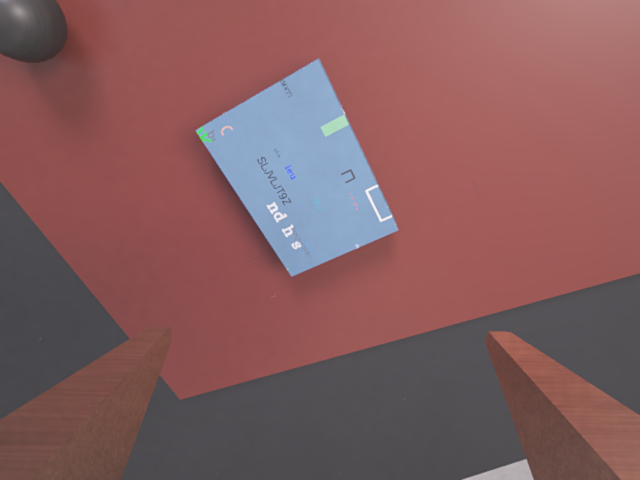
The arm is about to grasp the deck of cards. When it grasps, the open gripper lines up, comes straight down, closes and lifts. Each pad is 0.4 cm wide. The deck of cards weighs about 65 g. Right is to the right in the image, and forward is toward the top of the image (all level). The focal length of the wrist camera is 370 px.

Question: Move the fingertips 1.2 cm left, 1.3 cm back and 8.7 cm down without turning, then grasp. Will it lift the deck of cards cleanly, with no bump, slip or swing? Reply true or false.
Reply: false

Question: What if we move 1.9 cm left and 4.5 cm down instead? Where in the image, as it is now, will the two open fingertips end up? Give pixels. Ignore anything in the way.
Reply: [166, 254] and [394, 256]

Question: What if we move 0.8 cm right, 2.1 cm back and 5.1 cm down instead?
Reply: [242, 290] and [451, 292]

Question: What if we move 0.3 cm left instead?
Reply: [161, 332] and [476, 336]

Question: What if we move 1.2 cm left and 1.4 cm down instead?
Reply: [152, 301] and [432, 305]

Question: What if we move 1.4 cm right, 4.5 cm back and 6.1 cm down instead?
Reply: [263, 317] and [449, 319]

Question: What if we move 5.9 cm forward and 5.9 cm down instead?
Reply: [203, 95] and [458, 95]

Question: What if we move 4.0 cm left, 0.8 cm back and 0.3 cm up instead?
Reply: [41, 356] and [346, 361]
